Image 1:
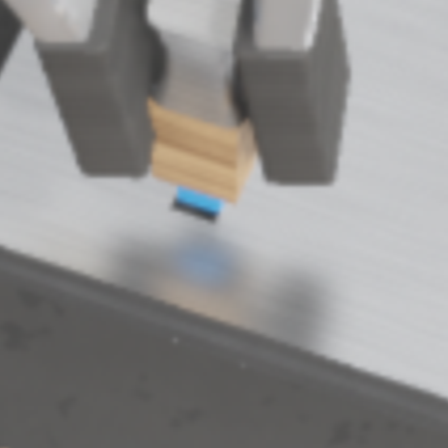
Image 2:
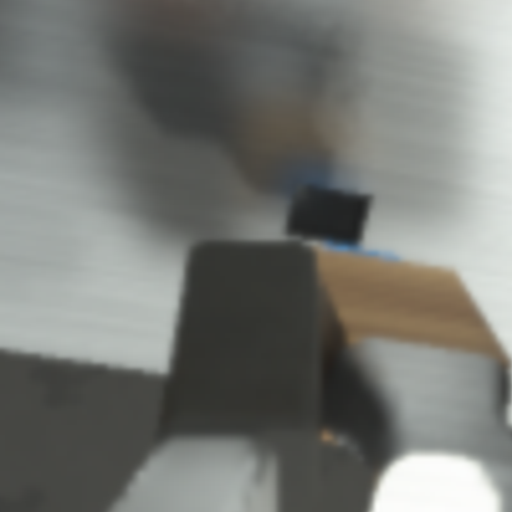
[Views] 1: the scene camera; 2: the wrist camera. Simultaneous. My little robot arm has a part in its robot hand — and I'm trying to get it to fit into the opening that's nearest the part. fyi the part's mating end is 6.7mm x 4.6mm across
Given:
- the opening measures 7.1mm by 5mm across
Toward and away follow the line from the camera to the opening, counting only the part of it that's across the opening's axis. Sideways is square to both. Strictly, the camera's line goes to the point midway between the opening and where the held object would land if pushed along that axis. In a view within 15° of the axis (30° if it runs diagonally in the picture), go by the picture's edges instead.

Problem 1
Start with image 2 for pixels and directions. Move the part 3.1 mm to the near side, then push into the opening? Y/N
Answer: Yes. It's already straight, so go ahead.

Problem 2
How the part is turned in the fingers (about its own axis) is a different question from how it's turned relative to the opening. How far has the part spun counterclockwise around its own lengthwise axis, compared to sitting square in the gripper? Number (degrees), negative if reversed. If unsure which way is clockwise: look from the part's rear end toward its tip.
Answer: -13

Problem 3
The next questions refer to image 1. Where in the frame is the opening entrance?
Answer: [198, 202]

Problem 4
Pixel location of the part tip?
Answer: [204, 194]

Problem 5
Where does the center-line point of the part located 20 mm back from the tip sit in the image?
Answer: [204, 118]

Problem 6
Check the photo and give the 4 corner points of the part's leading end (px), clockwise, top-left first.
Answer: [189, 175], [231, 189], [220, 214], [177, 199]

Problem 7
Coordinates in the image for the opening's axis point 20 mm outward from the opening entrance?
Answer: [197, 128]

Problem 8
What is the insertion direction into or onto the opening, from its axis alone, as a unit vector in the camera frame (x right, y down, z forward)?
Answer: [-0.02, 0.45, 0.89]

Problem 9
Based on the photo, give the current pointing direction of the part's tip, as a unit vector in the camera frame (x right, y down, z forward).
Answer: [-0.03, 0.45, 0.89]

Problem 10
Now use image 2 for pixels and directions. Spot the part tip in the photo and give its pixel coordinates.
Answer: [355, 271]

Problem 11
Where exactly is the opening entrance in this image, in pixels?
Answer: [328, 215]

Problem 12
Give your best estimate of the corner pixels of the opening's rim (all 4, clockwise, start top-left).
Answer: [296, 183], [371, 196], [359, 247], [284, 235]

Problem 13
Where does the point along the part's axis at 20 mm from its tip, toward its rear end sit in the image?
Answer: [400, 365]

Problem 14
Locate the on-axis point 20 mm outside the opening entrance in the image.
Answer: [367, 299]

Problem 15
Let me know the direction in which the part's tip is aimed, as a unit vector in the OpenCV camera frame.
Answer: [-0.15, -0.28, 0.95]

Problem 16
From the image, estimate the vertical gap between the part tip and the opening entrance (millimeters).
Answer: 6.9 mm

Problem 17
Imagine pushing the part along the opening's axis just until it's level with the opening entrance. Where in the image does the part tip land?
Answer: [342, 244]

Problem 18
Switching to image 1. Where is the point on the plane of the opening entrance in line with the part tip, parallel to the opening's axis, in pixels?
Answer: [204, 219]

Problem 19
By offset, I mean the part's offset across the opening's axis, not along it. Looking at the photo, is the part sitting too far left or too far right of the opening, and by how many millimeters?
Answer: Too far right, 0.9 mm

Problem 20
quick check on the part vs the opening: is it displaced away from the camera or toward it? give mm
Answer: toward the camera, 3.0 mm

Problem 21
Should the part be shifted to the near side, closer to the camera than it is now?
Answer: No
